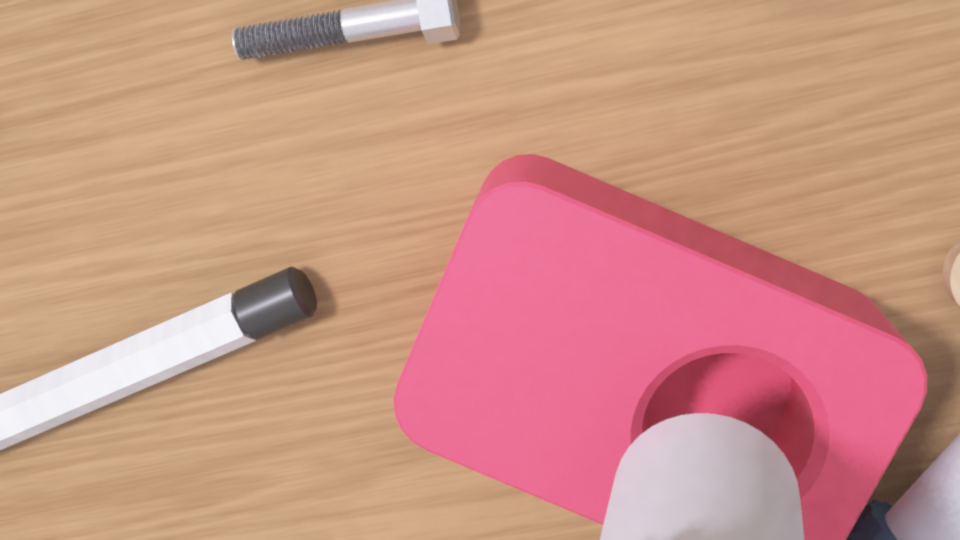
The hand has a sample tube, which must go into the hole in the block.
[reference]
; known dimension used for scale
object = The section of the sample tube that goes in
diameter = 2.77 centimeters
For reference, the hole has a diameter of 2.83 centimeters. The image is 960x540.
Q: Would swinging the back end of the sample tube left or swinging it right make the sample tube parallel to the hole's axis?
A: Right

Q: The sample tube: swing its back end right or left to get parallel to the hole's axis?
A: Right

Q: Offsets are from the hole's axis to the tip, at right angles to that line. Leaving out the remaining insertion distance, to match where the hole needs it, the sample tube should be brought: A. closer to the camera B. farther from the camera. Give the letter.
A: A
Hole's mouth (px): (729, 438)
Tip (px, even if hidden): (705, 495)
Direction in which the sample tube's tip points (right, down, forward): [0.22, -0.26, 0.94]
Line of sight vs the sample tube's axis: 26°
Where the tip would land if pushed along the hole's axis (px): (695, 453)
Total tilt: 8°
